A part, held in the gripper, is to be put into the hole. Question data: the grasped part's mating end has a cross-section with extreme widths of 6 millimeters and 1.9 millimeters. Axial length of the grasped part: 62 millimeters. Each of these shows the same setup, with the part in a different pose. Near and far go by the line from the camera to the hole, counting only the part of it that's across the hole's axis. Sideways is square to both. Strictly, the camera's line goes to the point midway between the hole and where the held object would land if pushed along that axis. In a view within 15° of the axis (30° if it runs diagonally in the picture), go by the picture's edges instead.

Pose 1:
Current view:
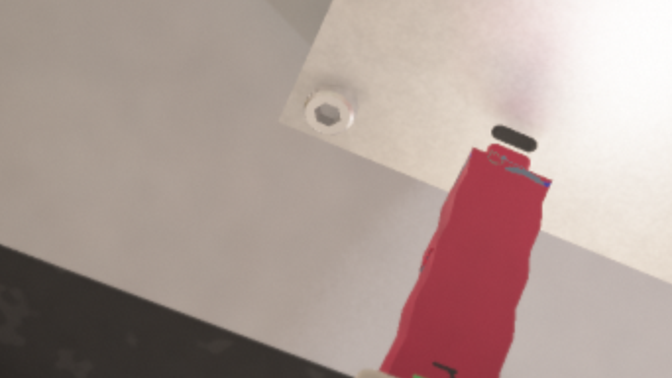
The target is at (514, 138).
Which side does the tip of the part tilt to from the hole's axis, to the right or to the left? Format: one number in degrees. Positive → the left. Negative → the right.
0

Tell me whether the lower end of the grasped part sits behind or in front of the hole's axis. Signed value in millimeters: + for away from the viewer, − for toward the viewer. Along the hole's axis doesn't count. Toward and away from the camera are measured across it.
0

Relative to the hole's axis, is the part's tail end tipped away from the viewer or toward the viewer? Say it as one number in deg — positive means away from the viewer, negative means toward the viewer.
0

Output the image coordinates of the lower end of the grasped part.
(509, 155)

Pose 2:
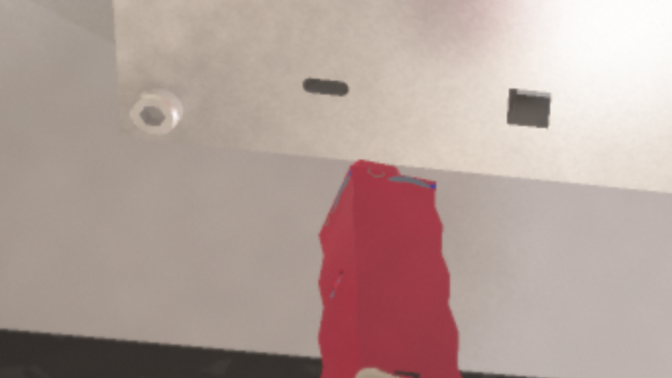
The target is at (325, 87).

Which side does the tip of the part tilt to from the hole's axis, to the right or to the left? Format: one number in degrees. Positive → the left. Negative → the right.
+17

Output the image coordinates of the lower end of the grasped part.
(375, 168)

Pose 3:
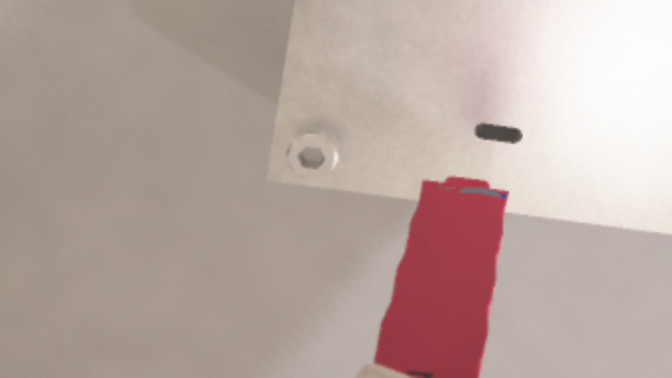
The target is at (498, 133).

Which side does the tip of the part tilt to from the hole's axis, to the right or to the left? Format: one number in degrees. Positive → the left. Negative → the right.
0

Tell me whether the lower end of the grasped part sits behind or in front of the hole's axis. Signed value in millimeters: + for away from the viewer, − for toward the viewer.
+4

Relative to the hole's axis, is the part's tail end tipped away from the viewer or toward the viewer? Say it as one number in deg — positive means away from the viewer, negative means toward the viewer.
0

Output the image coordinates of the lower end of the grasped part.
(467, 184)

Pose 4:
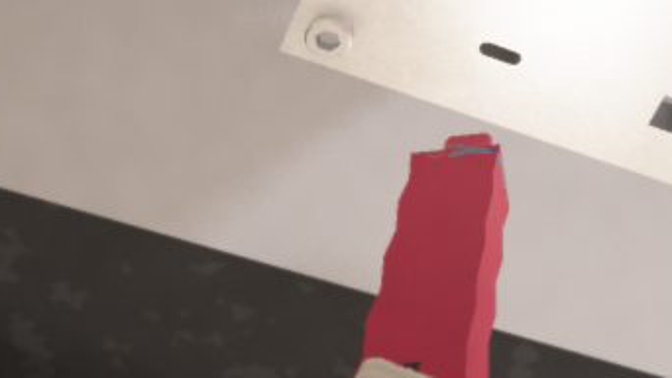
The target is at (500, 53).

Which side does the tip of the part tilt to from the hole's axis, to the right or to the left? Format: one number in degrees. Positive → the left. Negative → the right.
0

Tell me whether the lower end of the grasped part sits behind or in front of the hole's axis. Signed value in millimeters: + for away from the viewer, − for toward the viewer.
-1

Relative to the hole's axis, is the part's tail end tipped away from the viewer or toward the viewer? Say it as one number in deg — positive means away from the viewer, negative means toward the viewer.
0

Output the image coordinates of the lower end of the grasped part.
(468, 140)

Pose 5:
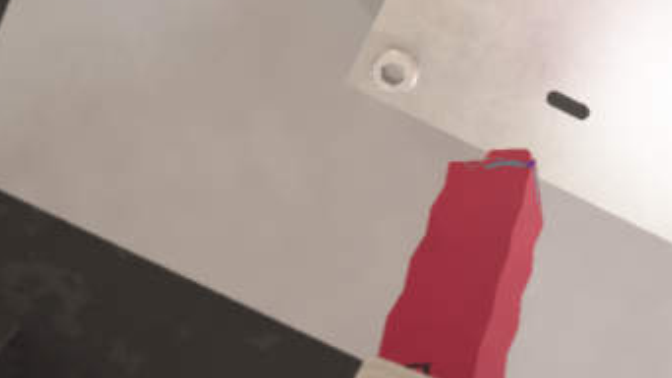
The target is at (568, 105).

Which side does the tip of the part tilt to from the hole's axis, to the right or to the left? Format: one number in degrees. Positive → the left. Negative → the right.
+5

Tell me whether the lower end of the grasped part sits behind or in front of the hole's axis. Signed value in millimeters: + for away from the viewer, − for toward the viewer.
+5

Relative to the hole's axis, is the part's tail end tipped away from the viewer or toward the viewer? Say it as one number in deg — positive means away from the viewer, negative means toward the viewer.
+5

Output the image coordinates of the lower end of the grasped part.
(509, 155)
